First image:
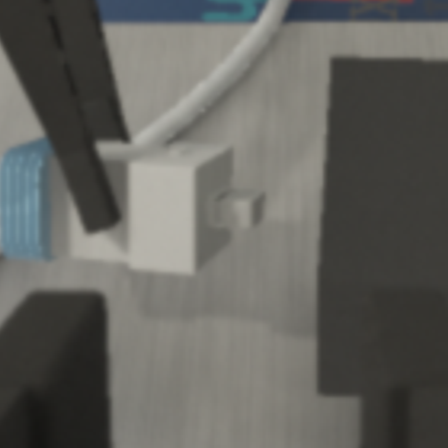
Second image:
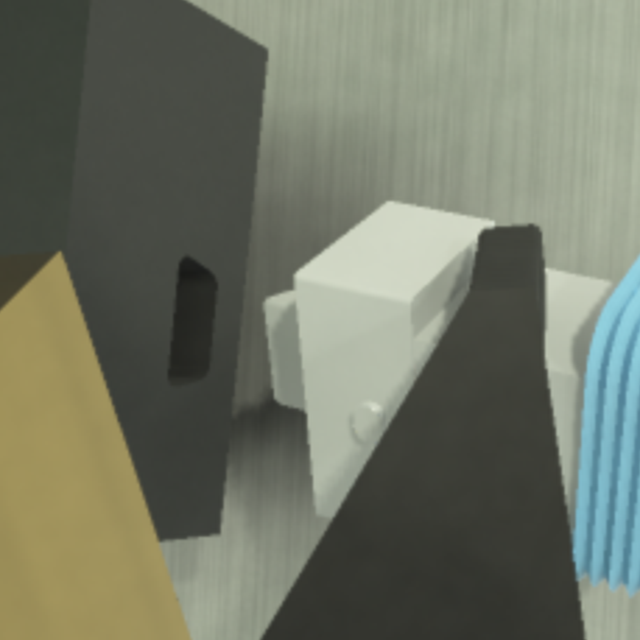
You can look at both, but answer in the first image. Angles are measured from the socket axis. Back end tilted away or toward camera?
away

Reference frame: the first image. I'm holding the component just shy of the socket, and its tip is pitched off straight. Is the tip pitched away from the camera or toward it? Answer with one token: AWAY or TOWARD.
TOWARD

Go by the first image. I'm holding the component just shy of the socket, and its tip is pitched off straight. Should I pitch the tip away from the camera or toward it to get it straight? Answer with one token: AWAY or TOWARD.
AWAY

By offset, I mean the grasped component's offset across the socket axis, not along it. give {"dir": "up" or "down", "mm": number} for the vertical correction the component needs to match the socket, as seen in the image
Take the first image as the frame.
{"dir": "down", "mm": 2}

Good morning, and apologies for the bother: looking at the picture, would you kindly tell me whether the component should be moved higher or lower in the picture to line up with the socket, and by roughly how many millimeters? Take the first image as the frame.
Lower, by 2 mm

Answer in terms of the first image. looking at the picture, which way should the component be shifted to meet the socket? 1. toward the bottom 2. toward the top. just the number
1

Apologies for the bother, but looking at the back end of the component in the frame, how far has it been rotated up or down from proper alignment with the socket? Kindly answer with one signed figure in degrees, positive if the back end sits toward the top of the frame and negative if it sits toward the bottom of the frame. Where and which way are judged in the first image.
+2°
